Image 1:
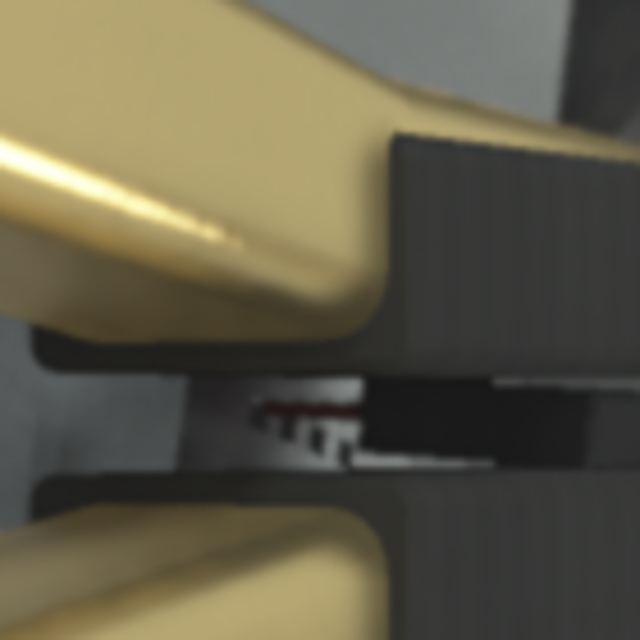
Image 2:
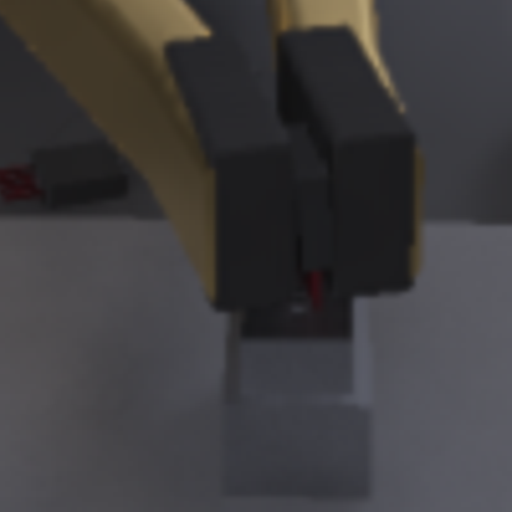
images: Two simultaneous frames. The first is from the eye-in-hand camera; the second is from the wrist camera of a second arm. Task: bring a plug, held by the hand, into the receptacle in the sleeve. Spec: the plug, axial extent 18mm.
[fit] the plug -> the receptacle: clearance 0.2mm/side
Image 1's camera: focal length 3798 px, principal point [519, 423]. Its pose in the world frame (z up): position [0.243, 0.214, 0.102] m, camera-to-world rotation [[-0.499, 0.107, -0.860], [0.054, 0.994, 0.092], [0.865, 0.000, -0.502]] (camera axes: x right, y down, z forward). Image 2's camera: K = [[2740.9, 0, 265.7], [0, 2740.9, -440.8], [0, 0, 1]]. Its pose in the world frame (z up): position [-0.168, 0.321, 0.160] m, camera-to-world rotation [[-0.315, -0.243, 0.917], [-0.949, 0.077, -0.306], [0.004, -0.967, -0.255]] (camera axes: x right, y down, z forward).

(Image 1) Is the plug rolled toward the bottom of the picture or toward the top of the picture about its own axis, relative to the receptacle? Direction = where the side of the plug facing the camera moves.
down
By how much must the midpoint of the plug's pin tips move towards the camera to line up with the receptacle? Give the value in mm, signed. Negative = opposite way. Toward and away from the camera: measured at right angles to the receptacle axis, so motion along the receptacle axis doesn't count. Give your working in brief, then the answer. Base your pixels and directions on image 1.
Image 1: tip at [310, 408], receptacle at [303, 433]
Image 2: tip at [308, 288], receptacle at [298, 293]
Let g be the gap along the axis, d the offset away from image 1's camera, and s the offset downward in image 1
s ≈ -1.2 mm
In image 1 it looks 0.3 mm out along the axis: 0.84 g + 0.55 d = 0.3
In image 2 it looks 0.5 mm out along the axis: 0.87 g - 0.48 d - 0.11 s = 0.5
Solving: g = 0.4 mm, d = -0.1 mm
Final answer: -0.1
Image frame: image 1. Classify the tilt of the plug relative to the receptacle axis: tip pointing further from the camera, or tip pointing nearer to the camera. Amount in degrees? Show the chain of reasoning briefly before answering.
Tip at [310, 408]
10 mm back along its center line: [496, 421]
If it were straight, that would be at [490, 408]
The difference has a component of 6.3 px further from the camera
At about 10.95 px/mm, that's 6.3 / 10.95 = 0.6 mm
Its back end leans asin(0.6 / 10) = 3° that way, so its tip points nearer to the camera
Final answer: 3° nearer
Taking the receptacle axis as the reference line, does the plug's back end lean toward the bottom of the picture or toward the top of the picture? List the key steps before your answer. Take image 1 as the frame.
Tip at [310, 408]
10 mm back along its center line: [496, 421]
If it were straight, that would be at [490, 408]
The difference has a component of 13.5 px toward the bottom of the picture
At about 21.57 px/mm, that's 13.5 / 21.57 = 0.6 mm
Its back end leans asin(0.6 / 10) = 3° that way, so its tip points toward the top of the picture
Final answer: down
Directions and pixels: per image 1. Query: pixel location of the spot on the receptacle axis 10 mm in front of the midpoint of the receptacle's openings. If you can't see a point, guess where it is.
[483, 434]
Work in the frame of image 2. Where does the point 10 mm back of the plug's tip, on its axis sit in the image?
[305, 210]
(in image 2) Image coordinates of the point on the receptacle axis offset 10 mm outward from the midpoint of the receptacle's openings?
[298, 212]
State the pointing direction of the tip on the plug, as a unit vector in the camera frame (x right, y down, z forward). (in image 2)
[0.04, 0.95, 0.32]
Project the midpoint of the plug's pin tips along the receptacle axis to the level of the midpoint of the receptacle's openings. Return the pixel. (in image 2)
[308, 291]
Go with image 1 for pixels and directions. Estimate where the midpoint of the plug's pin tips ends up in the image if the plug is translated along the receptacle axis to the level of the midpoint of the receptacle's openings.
[302, 408]
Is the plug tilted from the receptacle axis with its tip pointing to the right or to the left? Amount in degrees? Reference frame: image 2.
3° right
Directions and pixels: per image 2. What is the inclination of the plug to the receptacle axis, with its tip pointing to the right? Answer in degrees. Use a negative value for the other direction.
3
